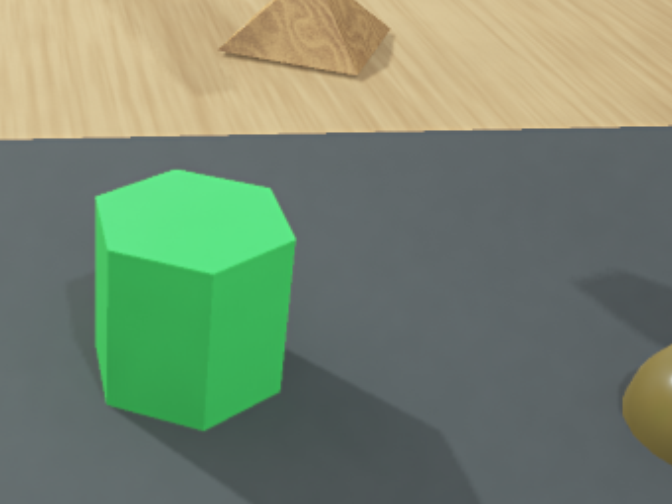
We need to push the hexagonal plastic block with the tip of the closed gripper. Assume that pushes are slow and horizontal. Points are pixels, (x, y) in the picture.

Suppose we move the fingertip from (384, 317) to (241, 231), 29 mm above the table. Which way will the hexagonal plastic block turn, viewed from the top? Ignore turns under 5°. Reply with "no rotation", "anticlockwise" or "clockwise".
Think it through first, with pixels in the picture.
In the picture, it goes mostly left.
The center of mass is at (189, 295). Projected to the push's height, it's at (190, 267).
The push's line passes above the center of mass.
Pushing left, above the center of mass, turns it counterclockwise.
Answer: anticlockwise
